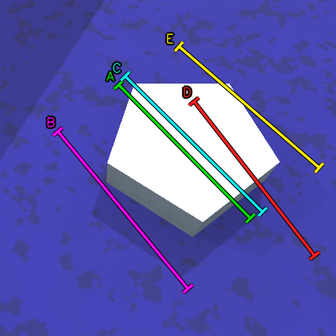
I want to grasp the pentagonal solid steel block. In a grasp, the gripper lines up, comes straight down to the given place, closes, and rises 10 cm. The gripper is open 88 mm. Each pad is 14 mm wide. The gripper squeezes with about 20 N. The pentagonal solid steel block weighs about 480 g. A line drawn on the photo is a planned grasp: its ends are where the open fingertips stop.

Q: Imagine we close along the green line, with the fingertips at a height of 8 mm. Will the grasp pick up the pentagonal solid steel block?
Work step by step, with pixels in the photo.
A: Open fingertips: (118, 84) and (250, 218)
Way in: clear.
The fingers overlap it by 10 mm from their tips.
Width at the pads: 68 mm
Once gripped, the pads press on it head-on.
Weight: about 480 g
Center of mass: (186, 149), 4 mm horizontally from the middle of where it's gripped
The pads can hold that.
Answer: Yes
